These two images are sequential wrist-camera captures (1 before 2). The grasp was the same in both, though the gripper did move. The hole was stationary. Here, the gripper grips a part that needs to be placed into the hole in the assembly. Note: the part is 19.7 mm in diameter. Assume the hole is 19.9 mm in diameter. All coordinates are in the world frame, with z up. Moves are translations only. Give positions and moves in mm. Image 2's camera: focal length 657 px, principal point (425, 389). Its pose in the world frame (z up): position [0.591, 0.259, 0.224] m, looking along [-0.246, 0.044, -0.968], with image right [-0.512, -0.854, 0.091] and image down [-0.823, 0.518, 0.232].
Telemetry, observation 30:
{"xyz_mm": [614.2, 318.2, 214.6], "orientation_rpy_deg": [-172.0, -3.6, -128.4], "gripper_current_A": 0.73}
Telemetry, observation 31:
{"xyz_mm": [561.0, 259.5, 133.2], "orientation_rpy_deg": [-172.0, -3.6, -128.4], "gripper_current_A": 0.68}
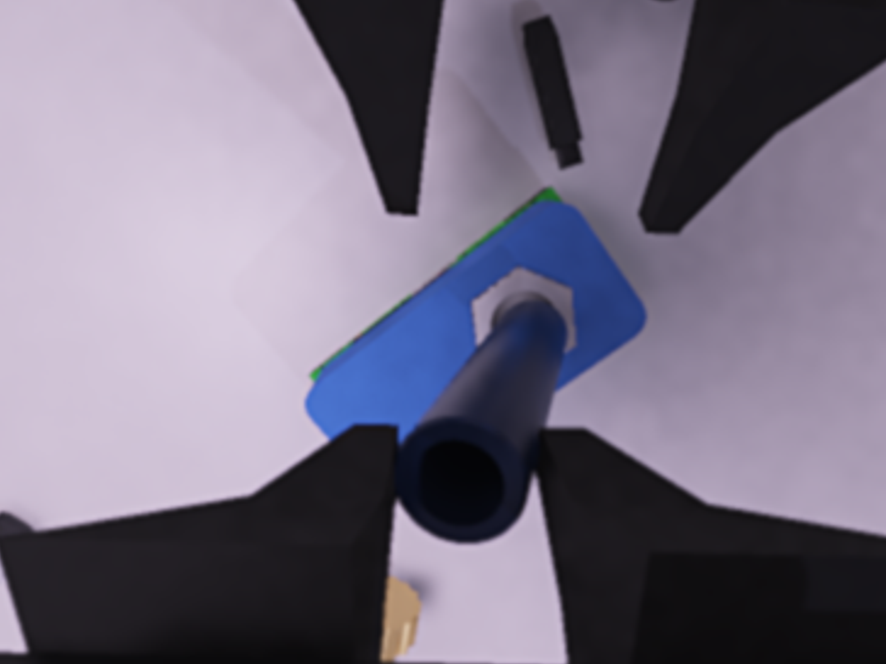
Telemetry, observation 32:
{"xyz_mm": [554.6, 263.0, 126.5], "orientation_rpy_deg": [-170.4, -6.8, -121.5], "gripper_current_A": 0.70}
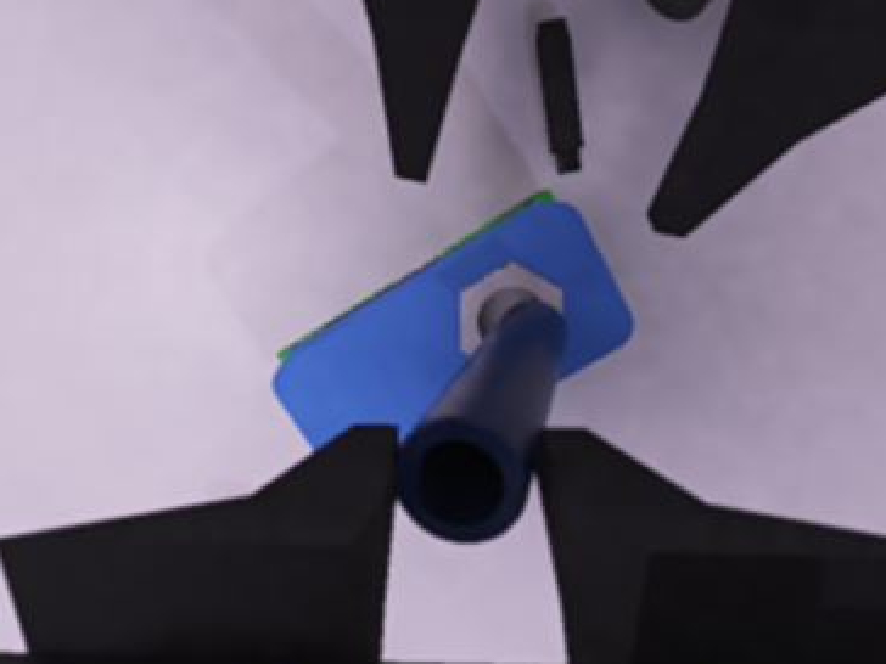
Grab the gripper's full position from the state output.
[554.6, 263.0, 126.5]
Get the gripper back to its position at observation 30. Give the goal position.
[614.2, 318.2, 214.6]
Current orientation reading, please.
[-170.4, -6.8, -121.5]
